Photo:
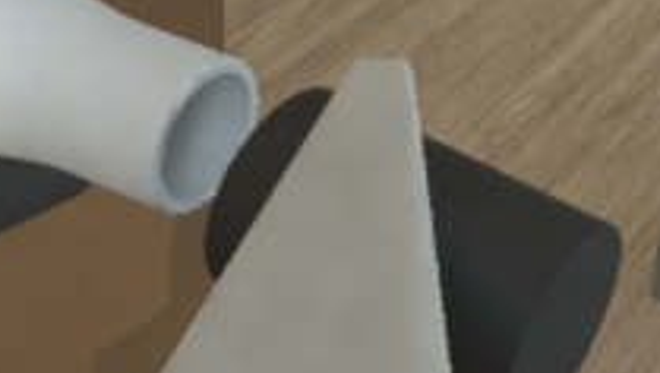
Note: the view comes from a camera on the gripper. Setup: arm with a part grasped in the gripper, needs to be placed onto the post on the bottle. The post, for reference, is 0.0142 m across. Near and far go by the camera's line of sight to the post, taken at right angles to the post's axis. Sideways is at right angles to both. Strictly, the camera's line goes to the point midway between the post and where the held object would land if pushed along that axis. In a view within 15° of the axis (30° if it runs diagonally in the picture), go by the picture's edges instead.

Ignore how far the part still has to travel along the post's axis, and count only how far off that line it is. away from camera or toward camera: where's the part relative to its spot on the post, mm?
toward camera, 3.1 mm
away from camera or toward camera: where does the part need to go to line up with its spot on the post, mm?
away from camera, 3.1 mm
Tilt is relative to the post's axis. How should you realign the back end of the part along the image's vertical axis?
Tilt it up
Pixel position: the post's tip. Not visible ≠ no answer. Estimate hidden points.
(208, 136)
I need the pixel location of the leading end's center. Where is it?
(276, 184)
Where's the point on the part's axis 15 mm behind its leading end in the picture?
(423, 259)
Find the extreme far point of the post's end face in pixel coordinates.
(246, 152)
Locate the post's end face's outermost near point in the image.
(165, 119)
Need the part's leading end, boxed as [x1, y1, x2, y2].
[201, 86, 343, 284]
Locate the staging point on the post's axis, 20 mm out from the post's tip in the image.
(399, 211)
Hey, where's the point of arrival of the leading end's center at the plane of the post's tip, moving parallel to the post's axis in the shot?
(181, 146)
